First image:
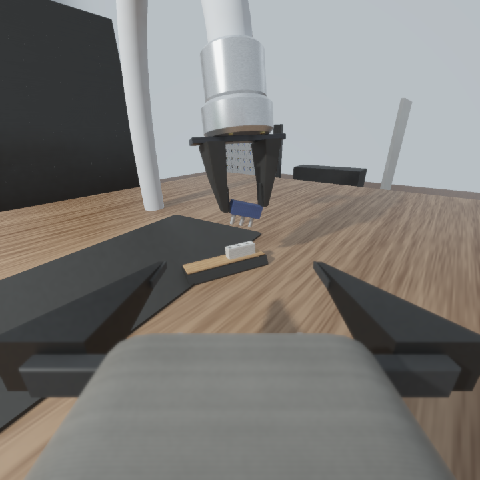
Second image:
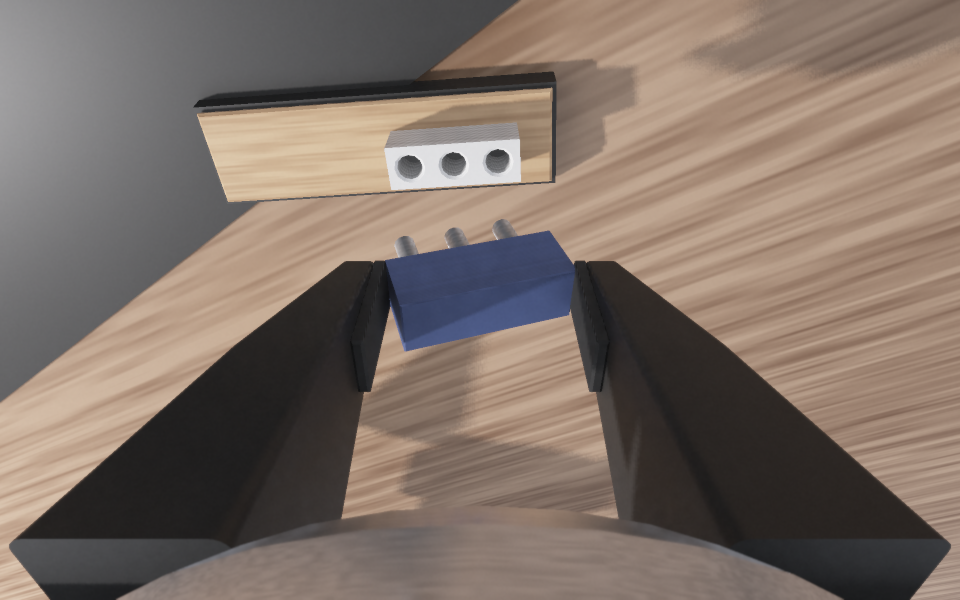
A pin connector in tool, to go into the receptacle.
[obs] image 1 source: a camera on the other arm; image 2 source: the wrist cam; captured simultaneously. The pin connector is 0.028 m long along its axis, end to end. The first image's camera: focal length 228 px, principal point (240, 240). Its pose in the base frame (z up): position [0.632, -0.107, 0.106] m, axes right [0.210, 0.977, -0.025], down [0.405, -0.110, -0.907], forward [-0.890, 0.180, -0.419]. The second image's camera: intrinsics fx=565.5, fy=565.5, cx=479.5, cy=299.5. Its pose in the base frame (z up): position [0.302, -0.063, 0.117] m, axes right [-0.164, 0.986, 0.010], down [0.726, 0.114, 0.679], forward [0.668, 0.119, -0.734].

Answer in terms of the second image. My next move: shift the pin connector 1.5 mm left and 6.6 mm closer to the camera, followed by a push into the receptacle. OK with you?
No. Tilt the pin connector's back end 19 degrees left and 5 degrees closer to the camera, pivoting on its leading end. Twist it 4 degrees counterclockwise, as seen from its back end. Then make that move, and guide it straight in.
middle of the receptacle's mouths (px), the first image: (240, 245)
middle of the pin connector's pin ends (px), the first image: (240, 225)
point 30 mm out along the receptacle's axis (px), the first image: (238, 221)
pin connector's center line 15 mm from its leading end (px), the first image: (244, 213)
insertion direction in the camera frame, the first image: [0.08, 0.95, 0.31]
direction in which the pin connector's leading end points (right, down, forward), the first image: [-0.26, 0.92, 0.30]
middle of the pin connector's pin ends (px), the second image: (453, 235)
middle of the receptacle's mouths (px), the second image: (453, 165)
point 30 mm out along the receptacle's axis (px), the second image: (449, 216)
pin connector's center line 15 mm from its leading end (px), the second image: (472, 274)
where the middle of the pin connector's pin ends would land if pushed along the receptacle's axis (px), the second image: (457, 188)
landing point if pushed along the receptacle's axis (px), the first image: (242, 246)
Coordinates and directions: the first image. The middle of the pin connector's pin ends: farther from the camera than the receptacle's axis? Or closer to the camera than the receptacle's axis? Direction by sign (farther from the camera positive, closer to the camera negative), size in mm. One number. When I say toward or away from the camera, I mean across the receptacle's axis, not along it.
-6.0
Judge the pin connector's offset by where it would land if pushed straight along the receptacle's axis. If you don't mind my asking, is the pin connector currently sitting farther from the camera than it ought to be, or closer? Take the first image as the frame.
closer
